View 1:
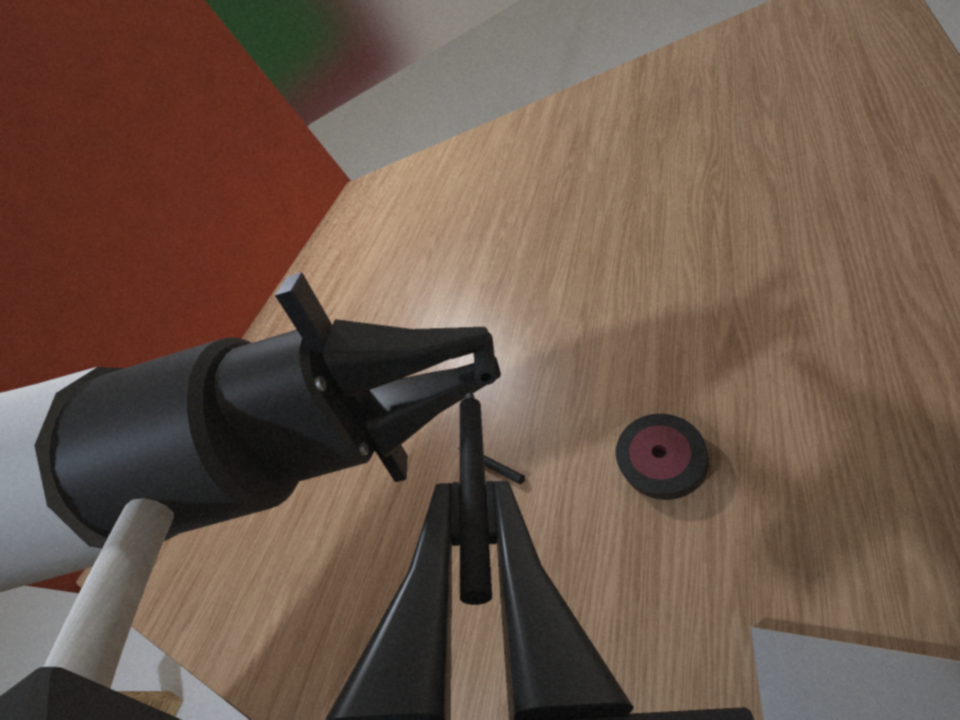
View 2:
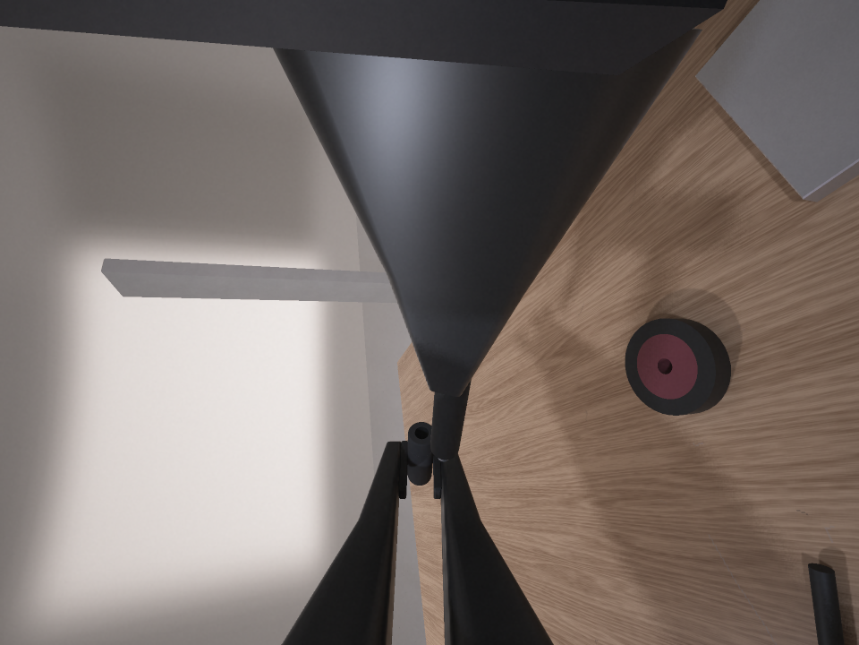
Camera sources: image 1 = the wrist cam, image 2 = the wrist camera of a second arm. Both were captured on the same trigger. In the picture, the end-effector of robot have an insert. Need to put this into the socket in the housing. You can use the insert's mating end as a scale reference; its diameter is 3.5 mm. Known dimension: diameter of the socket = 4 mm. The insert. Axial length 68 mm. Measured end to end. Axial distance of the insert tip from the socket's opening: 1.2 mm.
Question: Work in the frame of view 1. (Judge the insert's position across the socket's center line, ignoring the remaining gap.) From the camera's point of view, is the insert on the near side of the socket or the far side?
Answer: The far side.
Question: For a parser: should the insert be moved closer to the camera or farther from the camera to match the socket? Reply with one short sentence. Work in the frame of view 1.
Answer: It should be moved closer to the camera.
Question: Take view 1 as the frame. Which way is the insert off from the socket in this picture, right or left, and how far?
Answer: Left, 6.1 mm
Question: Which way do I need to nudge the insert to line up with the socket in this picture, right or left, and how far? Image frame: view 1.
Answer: Right, 6.1 mm
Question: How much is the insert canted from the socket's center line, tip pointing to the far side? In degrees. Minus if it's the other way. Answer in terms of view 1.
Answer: 0
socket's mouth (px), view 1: (485, 377)
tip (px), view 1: (469, 396)
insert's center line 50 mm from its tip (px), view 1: (473, 524)
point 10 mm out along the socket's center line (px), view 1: (487, 396)
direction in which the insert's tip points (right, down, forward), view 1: [-0.04, -0.61, 0.79]
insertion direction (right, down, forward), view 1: [-0.04, -0.61, 0.79]
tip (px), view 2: (443, 455)
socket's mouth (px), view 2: (421, 432)
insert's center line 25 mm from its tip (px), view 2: (450, 398)
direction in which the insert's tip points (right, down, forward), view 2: [-0.04, 0.76, 0.65]
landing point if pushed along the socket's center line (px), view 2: (443, 458)
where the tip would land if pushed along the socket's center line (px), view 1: (469, 394)
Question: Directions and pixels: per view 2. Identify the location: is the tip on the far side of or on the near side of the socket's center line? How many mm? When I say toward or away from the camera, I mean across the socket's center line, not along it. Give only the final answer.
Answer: near side, 7.1 mm
